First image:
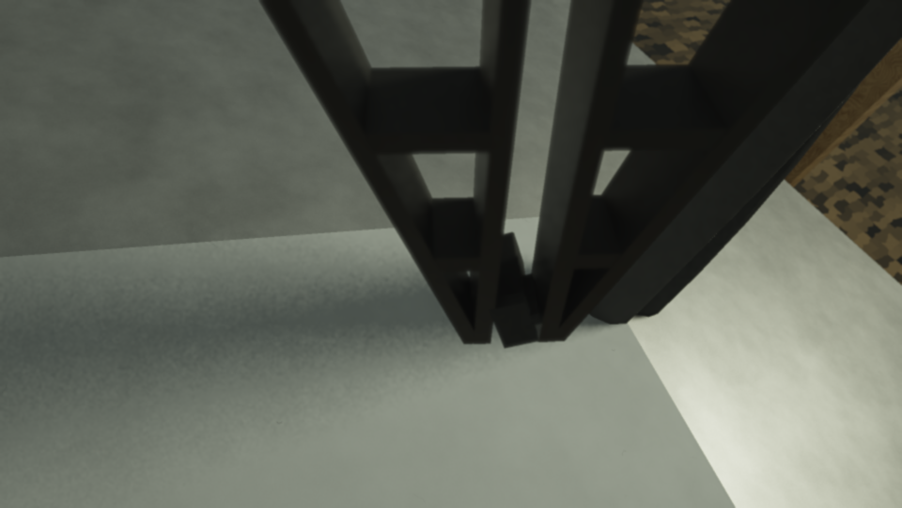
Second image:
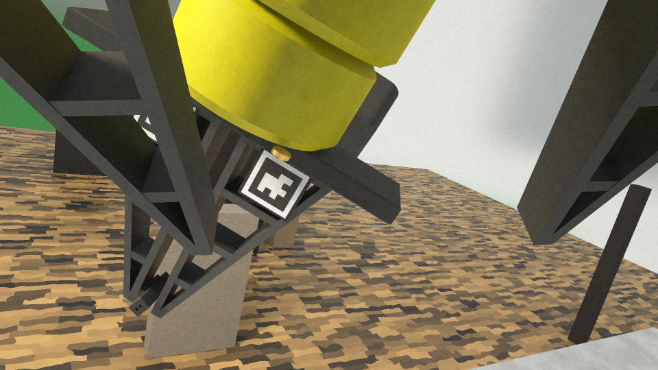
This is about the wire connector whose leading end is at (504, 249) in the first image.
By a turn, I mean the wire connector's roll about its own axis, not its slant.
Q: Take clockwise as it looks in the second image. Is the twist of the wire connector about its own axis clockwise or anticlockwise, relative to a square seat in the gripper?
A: Clockwise
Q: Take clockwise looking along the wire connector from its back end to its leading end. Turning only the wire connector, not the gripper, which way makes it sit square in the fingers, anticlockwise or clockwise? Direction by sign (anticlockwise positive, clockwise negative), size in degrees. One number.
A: -18
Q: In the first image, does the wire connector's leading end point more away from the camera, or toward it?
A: Away
